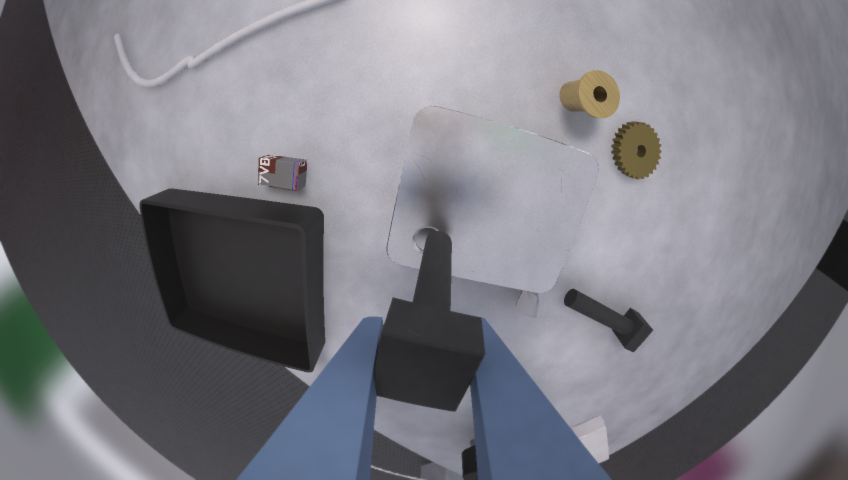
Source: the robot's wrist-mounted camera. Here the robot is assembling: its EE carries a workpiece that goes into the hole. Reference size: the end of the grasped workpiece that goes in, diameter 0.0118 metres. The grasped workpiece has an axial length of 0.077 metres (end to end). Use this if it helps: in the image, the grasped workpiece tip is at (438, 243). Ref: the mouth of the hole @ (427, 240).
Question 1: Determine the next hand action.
Tilt the workpiece's back end 3 degrees right, pivoting on its tip. Move the workpiece 0.0049 m left and 0.0022 m to the far side. Then slide it straight in.
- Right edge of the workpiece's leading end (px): (451, 243)
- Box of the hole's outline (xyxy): [414, 228, 440, 252]
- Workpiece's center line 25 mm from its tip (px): (435, 270)
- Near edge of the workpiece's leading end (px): (438, 231)
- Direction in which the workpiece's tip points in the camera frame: [0.09, -0.39, 0.92]
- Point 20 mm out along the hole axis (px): (426, 259)
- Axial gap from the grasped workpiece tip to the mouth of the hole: 0.0079 m
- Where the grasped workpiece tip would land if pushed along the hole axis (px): (438, 236)
